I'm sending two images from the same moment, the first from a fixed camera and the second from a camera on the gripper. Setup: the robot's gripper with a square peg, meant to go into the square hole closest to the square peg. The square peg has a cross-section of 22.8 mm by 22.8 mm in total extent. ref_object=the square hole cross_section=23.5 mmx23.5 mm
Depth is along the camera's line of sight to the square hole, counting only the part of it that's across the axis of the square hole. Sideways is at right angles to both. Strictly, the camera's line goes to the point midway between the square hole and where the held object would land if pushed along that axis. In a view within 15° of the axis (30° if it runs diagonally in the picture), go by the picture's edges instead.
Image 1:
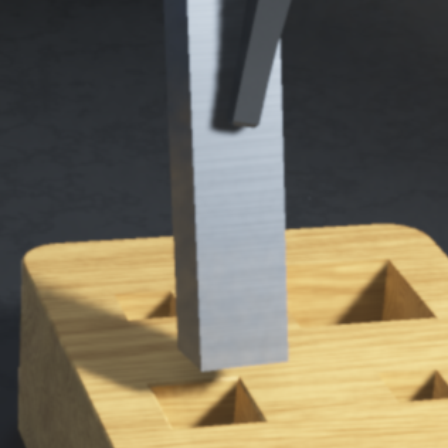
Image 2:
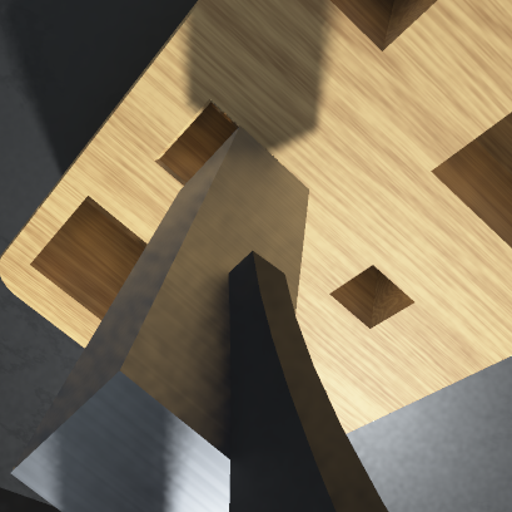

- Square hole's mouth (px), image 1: (206, 402)
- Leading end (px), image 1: (232, 355)
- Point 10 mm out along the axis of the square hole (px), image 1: (208, 367)
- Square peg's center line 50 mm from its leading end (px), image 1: (225, 162)
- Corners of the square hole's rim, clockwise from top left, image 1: (150, 384), (237, 377), (264, 420), (173, 427)
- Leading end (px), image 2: (243, 189)
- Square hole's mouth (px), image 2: (217, 163)
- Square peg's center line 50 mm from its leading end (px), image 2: (208, 287)
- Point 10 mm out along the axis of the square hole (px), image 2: (206, 182)
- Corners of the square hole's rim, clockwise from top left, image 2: (210, 103), (279, 165), (223, 216), (157, 160)
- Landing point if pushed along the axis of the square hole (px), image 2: (252, 170)
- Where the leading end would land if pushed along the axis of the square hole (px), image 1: (229, 389)

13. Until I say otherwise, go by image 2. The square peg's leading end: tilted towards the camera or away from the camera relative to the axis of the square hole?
Away

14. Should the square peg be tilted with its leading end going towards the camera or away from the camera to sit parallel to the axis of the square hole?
Towards

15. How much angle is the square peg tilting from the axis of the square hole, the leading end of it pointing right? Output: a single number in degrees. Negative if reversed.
-1

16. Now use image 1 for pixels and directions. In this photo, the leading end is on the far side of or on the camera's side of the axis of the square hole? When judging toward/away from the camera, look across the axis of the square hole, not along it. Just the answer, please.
Far side

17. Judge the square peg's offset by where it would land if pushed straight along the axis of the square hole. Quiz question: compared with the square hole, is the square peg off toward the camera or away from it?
Away from it
